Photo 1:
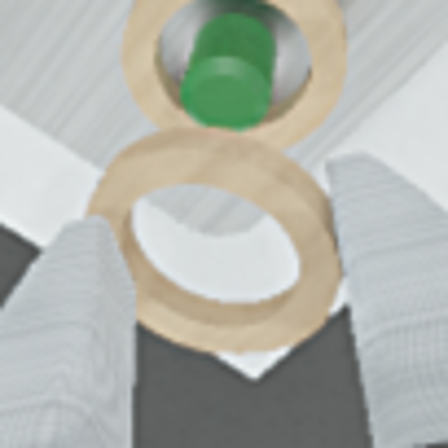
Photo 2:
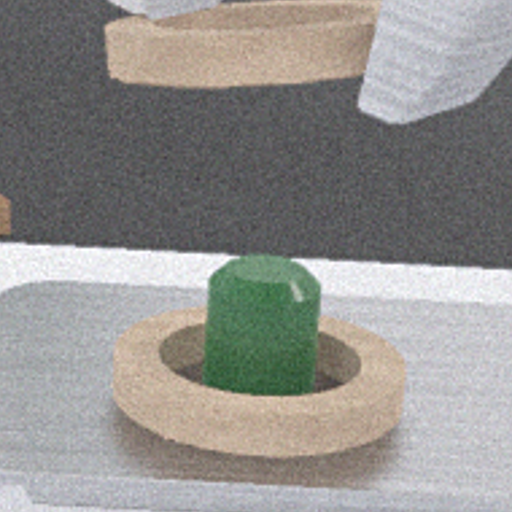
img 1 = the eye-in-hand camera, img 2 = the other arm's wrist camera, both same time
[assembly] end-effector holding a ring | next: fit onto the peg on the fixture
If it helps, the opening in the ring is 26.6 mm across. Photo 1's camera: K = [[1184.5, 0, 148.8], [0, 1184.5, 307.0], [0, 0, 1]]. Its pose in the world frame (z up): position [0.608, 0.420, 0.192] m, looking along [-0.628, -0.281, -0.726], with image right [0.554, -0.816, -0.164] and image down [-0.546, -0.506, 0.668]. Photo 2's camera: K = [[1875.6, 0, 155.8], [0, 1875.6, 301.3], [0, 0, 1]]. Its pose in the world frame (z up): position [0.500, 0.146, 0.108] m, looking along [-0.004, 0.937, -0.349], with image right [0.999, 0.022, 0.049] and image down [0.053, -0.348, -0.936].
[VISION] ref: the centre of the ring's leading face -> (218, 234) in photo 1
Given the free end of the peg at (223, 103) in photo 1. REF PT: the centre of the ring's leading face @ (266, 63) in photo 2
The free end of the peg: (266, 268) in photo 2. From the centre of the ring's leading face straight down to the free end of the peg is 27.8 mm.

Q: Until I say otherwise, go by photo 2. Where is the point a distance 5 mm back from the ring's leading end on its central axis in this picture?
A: (263, 22)
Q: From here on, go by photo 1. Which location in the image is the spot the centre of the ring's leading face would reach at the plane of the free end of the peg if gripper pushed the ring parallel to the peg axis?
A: (239, 128)
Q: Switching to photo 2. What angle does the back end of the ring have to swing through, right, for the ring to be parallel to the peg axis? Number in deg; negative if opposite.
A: +7
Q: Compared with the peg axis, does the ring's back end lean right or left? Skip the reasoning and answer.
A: left
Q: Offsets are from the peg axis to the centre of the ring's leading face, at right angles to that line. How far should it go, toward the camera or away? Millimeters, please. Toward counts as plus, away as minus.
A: -4.9 mm
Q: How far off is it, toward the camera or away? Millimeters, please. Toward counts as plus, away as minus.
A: +4.9 mm
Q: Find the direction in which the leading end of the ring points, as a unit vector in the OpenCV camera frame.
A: [0.07, 0.97, 0.25]
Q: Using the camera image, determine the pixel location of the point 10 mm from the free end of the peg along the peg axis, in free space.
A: (271, 194)
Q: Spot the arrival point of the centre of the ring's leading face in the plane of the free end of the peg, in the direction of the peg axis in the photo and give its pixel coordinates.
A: (250, 280)
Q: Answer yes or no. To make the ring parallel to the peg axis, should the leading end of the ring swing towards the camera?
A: no
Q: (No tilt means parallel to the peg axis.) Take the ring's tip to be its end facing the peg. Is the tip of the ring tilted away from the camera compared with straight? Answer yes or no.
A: no
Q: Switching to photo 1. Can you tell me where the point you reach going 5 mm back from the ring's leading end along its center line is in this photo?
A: (209, 256)
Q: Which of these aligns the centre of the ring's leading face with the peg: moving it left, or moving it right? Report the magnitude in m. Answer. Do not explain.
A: left, 0.0033 m
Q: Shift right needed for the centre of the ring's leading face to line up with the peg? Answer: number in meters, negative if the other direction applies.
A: -0.0033
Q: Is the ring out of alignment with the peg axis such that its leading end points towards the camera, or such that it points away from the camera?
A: towards
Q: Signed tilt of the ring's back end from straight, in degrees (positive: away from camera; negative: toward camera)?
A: +3°
